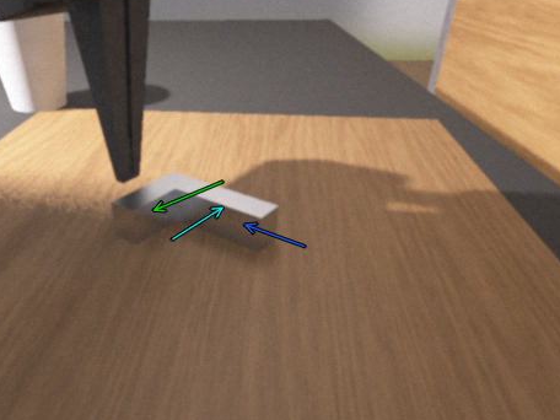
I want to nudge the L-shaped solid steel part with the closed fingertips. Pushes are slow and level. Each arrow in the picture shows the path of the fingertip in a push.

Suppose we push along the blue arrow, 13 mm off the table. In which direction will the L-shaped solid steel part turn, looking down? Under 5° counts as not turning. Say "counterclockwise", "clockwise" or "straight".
straight
